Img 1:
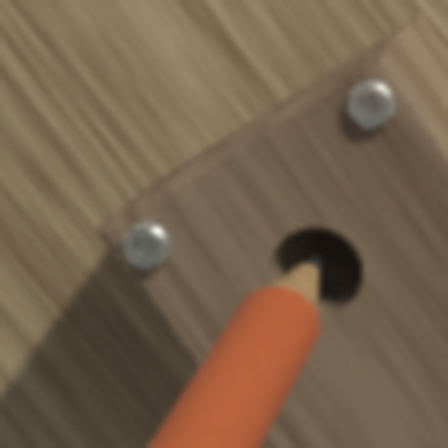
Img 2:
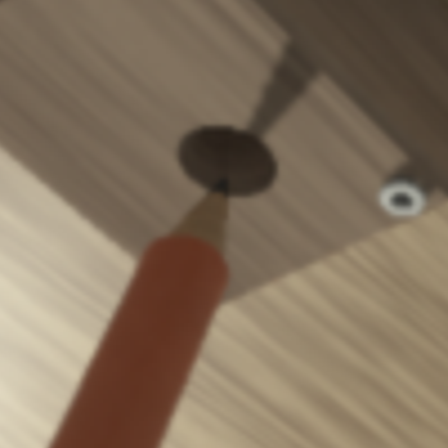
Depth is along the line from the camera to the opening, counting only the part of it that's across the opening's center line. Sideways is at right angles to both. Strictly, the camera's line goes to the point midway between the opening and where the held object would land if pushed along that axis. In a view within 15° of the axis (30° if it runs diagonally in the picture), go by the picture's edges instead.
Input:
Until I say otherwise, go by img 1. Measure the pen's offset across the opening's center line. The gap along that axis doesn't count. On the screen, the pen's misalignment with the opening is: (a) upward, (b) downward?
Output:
(a) upward
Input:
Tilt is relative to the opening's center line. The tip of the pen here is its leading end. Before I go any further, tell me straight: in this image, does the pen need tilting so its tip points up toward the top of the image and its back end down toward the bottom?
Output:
No
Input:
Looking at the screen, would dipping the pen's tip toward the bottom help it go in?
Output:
Yes
